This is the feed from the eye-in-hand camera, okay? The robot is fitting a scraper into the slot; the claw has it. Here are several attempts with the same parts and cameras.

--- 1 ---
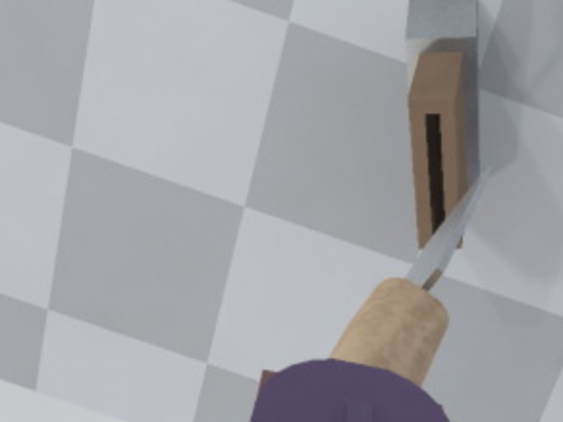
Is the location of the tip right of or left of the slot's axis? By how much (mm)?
5 mm right

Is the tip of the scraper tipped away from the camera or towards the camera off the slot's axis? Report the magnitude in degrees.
3 degrees towards

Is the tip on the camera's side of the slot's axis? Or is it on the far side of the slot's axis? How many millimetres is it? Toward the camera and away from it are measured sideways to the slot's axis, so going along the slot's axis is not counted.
1 mm to the camera's side

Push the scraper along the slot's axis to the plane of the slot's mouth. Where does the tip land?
(461,177)

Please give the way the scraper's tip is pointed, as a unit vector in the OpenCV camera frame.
[0.27, -0.63, 0.73]

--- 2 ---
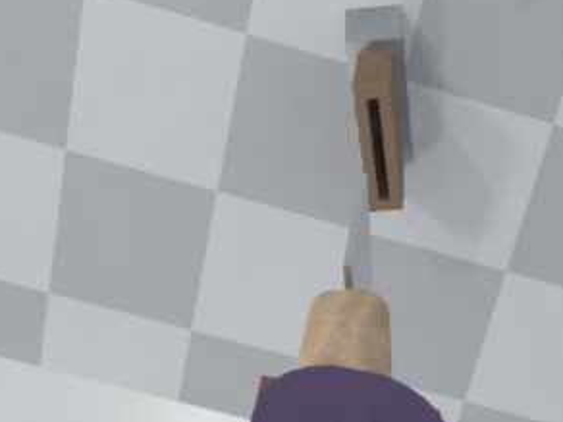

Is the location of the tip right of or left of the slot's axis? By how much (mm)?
1 mm left

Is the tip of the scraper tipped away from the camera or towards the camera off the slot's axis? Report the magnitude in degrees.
0 degrees

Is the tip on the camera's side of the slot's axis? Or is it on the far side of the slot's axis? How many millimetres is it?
7 mm to the camera's side

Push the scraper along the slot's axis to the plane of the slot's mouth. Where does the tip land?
(376,123)

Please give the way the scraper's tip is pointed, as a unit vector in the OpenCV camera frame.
[0.02, -0.61, 0.79]

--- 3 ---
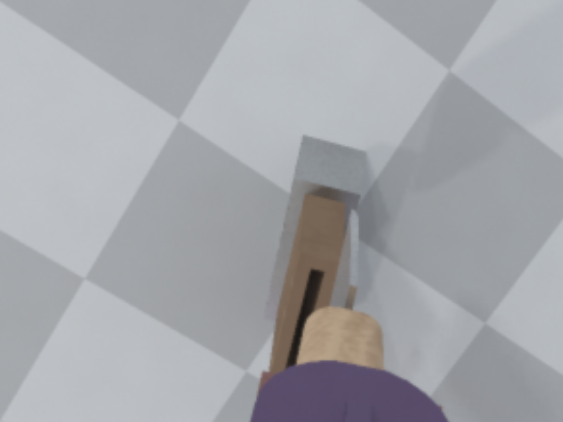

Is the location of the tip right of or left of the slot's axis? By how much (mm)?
7 mm right

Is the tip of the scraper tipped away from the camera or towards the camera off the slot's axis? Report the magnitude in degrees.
6 degrees away

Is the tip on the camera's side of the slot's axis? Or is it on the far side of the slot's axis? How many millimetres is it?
17 mm to the camera's side

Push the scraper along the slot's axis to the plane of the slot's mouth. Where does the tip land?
(341,254)

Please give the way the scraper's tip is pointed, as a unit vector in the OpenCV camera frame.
[-0.06, -0.53, 0.84]

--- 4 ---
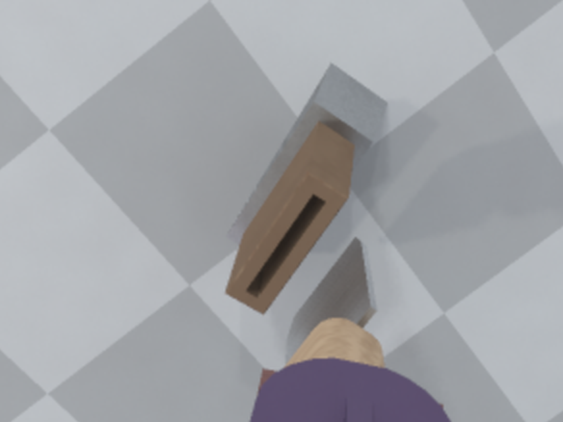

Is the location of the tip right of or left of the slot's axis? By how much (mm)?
9 mm right

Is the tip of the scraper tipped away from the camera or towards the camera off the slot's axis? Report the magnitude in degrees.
9 degrees away

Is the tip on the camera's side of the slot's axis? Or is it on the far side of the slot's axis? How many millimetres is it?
4 mm to the far side

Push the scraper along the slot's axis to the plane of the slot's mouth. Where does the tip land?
(325,273)

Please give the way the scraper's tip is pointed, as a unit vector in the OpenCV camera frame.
[-0.11, -0.49, 0.87]

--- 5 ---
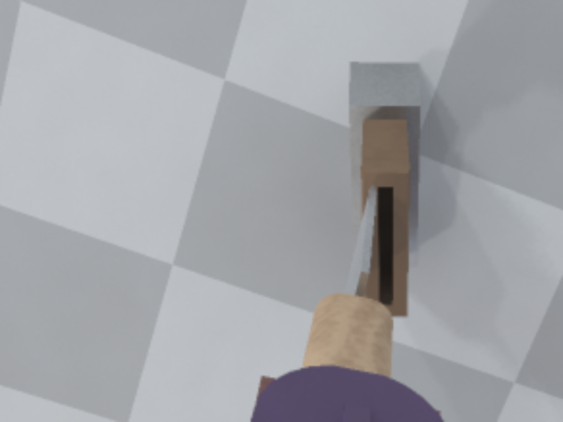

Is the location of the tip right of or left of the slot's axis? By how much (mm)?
5 mm left

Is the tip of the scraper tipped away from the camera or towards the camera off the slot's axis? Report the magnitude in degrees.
1 degree away

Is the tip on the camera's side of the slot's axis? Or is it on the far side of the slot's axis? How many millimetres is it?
3 mm to the camera's side

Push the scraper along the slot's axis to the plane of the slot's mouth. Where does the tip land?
(360,232)

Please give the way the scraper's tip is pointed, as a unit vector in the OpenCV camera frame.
[-0.01, -0.59, 0.81]

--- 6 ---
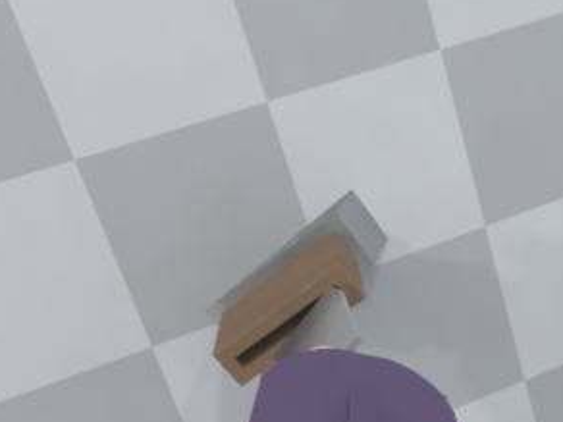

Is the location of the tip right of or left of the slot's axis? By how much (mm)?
2 mm right

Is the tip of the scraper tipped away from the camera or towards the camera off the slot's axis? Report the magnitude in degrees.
3 degrees away

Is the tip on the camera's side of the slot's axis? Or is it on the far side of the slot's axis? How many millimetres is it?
0 mm

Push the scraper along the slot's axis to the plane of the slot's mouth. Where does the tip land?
(299,325)

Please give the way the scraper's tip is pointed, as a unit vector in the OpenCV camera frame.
[-0.19, -0.37, 0.91]

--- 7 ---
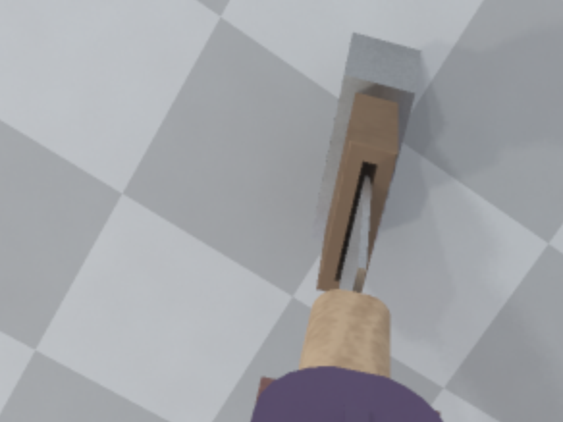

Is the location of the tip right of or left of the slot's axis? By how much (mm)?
0 mm

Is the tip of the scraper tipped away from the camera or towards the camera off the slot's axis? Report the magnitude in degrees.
0 degrees

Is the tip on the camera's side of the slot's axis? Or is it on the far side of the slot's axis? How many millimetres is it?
0 mm

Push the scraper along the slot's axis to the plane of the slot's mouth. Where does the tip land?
(355,225)

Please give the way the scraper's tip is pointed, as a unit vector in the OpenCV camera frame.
[-0.02, -0.61, 0.79]

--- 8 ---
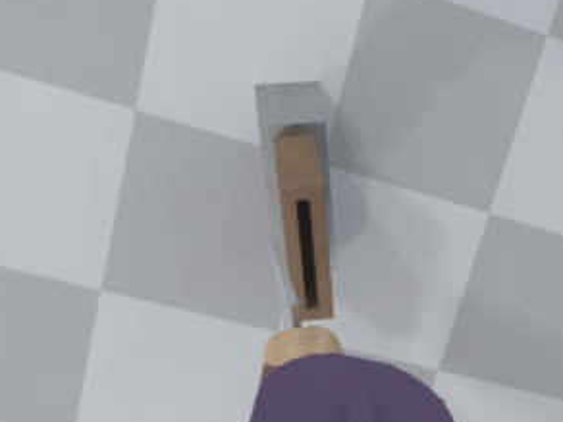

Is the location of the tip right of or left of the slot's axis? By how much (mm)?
7 mm left

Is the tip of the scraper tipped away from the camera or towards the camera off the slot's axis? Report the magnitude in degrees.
9 degrees away

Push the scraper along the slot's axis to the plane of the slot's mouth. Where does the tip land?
(277,259)

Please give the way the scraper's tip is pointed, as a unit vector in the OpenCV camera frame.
[-0.25, -0.46, 0.86]
